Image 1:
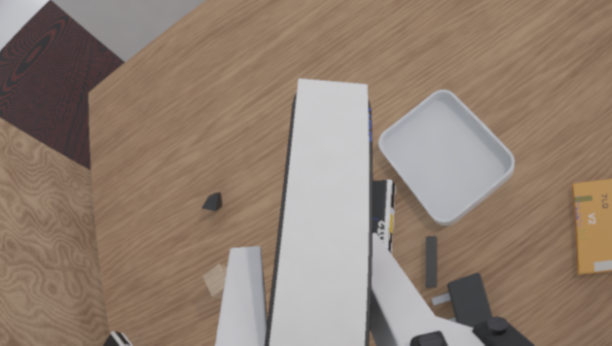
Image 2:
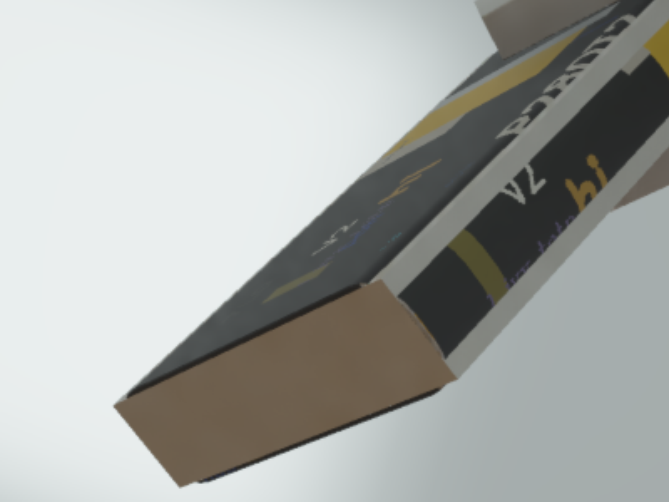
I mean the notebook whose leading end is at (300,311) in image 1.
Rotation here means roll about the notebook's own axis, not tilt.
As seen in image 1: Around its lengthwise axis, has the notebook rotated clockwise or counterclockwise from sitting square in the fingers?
clockwise
